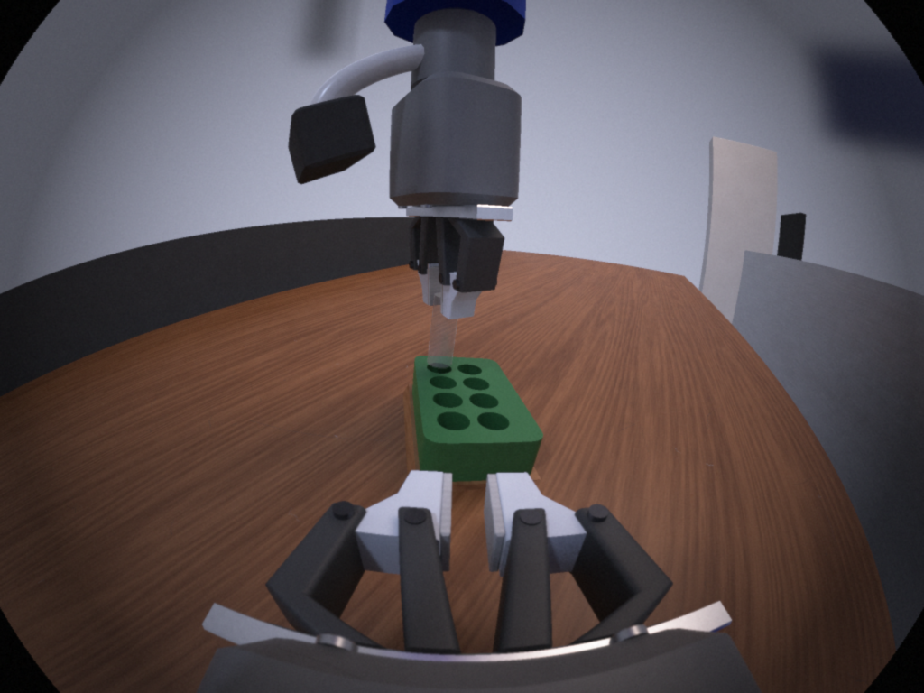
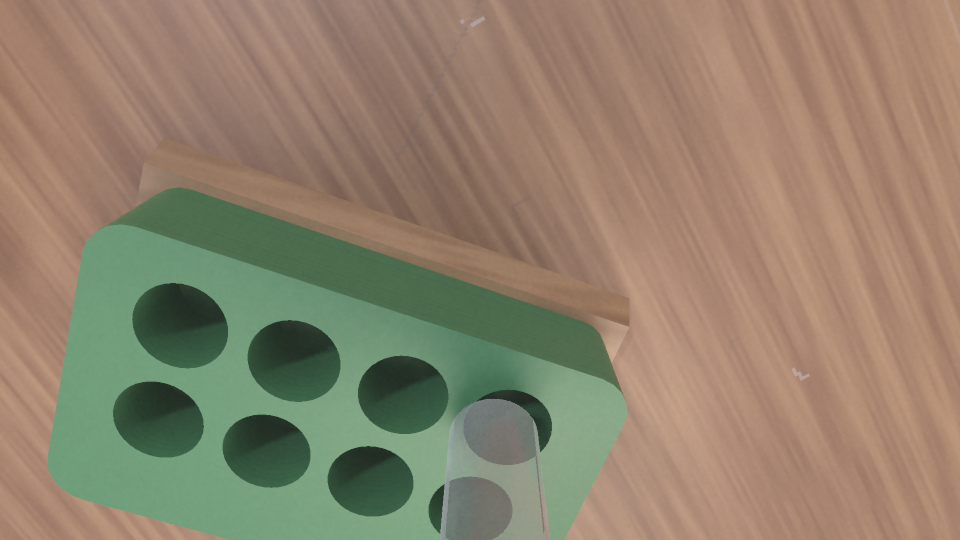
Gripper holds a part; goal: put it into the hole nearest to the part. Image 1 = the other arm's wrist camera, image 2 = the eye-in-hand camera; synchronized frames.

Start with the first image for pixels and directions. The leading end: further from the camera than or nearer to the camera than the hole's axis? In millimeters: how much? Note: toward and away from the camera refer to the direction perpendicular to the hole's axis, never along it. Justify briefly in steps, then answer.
The first image: leading end at (439, 363), hole at (439, 367)
The second image: leading end at (493, 433), hole at (507, 428)
Let g be the gap along the axis, d the offset away from the first image's camera, and s the offset to the right in the first image
s ≈ -0.2 mm
In the first image it looks 2.4 mm out along the axis: 0.91 g + 0.41 d = 2.4
In the second image it looks -2.4 mm across the axis (right is positive): 0.83 d - 0.55 s = -2.4
Solving: g = 4.0 mm, d = -3.0 mm
So: Nearer, 3.0 mm
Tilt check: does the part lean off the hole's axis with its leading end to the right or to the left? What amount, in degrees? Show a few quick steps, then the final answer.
Leading end at (439, 363)
20 mm back along its center line: (443, 331)
If it were straight, that would be at (443, 330)
The difference has a component of 0.2 px to the right
At about 1.81 px/mm, that's 0.2 / 1.81 = 0.1 mm
Its back end leans asin(0.1 / 20) = 0° that way
So: 0 deg
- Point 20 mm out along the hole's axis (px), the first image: (442, 335)
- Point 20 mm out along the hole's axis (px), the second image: (513, 510)
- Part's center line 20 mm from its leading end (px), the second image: (494, 519)
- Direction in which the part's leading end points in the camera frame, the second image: [0.01, -0.36, 0.93]
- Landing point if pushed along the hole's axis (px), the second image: (492, 419)
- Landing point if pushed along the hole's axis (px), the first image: (438, 370)
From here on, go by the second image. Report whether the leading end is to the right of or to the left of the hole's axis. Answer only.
Left
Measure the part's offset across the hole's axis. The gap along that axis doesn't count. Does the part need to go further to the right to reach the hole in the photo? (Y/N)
Y
